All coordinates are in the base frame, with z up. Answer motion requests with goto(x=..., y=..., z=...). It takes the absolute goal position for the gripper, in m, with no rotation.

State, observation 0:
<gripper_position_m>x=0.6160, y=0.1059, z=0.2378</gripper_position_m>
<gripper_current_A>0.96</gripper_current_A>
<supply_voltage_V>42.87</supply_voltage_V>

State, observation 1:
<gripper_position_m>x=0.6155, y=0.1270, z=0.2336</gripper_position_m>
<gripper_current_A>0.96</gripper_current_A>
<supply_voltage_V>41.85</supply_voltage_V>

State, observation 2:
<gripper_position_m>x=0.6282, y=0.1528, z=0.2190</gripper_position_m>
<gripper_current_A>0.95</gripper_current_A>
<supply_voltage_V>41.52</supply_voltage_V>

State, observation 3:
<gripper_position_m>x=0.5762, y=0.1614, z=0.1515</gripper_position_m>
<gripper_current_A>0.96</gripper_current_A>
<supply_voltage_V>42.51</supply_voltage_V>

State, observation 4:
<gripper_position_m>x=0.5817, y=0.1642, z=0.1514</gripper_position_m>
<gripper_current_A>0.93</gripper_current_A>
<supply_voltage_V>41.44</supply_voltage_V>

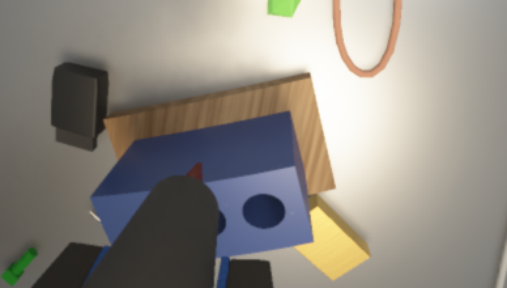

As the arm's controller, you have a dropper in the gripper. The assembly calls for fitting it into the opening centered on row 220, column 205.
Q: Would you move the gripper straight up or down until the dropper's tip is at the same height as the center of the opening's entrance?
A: goto(x=0.5817, y=0.1642, z=0.1491)

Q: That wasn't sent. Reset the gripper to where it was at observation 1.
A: goto(x=0.6155, y=0.1270, z=0.2336)

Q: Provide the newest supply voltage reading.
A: 41.44 V
